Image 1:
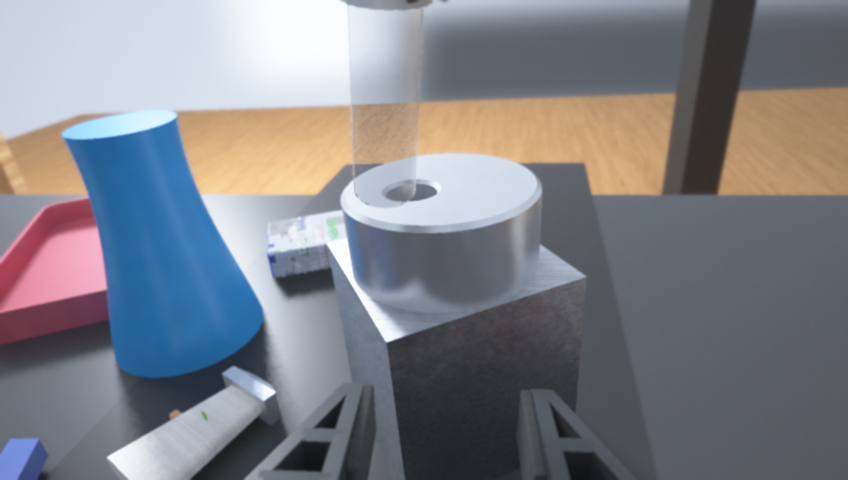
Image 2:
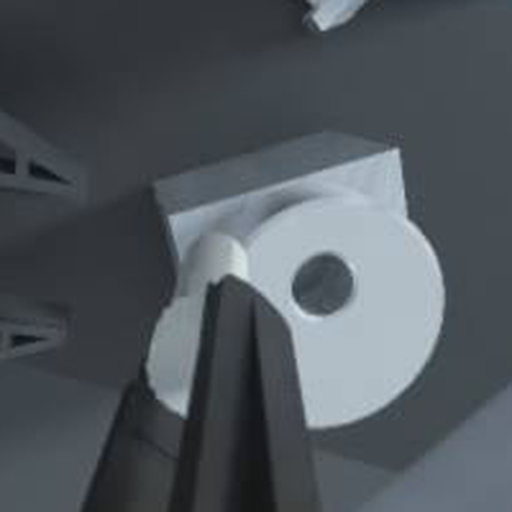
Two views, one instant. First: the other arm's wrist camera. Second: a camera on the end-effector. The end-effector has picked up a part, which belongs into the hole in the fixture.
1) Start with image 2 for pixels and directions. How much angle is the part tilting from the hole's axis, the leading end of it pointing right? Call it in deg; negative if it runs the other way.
+9.9
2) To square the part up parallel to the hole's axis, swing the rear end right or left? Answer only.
right
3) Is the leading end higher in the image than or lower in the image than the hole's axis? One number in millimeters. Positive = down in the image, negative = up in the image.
-9
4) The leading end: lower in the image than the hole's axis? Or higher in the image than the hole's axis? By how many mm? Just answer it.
9 mm higher
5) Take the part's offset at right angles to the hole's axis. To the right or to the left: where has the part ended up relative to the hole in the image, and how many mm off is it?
To the left, 30 mm
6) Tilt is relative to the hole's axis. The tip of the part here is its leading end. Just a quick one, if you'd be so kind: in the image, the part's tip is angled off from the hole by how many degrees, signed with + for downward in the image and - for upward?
-5.6°
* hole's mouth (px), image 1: (411, 189)
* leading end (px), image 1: (384, 193)
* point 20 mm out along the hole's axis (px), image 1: (405, 125)
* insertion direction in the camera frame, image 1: [0.07, 0.89, 0.46]
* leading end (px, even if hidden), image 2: (214, 263)
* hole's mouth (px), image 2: (323, 287)
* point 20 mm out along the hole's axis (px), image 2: (346, 309)
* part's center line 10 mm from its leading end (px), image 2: (212, 278)
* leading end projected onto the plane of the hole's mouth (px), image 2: (208, 253)
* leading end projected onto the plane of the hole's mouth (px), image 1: (389, 236)
